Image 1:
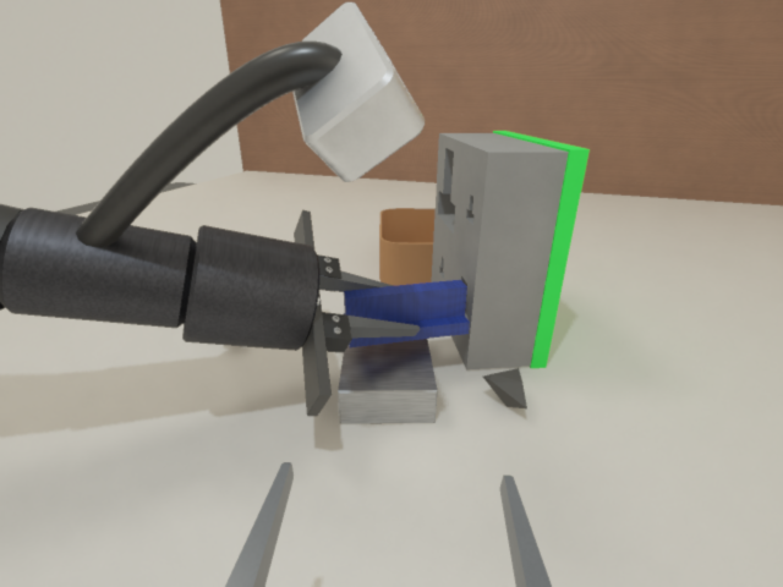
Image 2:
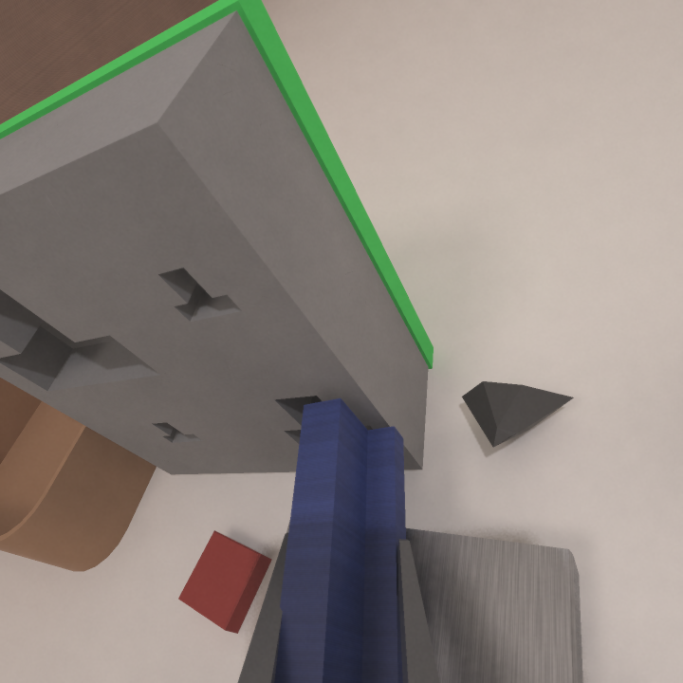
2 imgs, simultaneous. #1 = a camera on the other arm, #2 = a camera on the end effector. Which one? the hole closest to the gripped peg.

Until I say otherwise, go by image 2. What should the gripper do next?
Swing the gripped peg's back end 5° to the left and 2° further from the camera, pivoting on its leading end. Move the gripped peg 7.7 mm to the left and 9.7 mm further from the camera. Then slide it straight in.
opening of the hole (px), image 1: (462, 301)
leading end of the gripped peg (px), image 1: (462, 303)
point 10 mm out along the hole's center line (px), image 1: (448, 302)
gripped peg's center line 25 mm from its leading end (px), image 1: (425, 307)
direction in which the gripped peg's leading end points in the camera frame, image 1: [0.98, -0.09, 0.19]
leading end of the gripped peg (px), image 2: (342, 424)
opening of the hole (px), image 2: (319, 422)
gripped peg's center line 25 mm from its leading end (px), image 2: (338, 504)
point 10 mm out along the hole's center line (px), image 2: (313, 450)
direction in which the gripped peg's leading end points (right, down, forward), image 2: [0.06, -0.79, 0.61]
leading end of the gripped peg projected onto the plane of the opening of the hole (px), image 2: (344, 413)
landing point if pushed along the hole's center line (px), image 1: (467, 303)
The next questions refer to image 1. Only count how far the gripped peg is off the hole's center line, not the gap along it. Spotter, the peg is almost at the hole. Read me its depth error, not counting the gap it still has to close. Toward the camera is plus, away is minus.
+12.3 mm
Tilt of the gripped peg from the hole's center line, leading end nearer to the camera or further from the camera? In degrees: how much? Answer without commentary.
5° further
